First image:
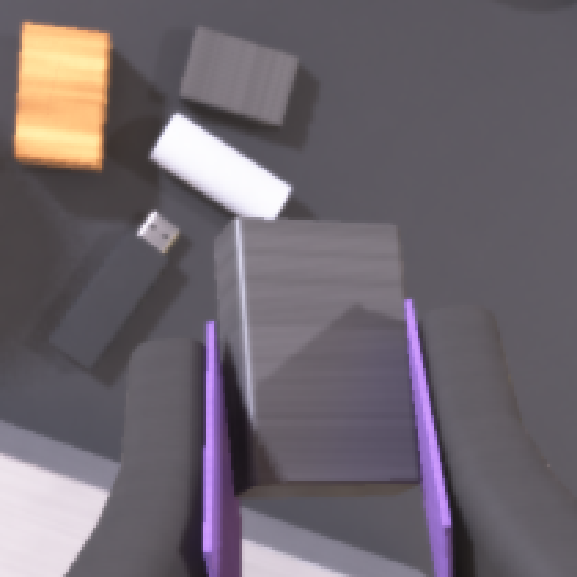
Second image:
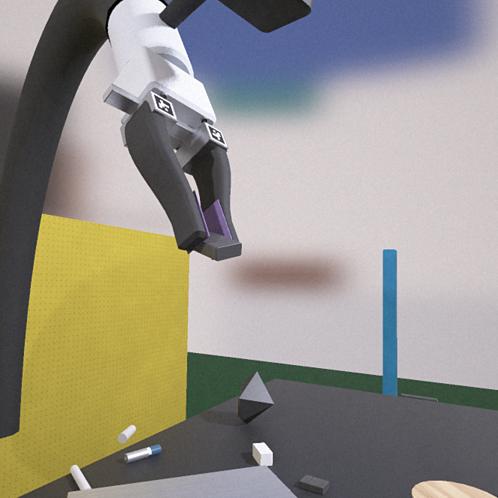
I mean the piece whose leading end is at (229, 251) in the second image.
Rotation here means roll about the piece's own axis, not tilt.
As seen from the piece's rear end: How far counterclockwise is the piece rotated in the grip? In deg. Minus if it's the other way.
-23
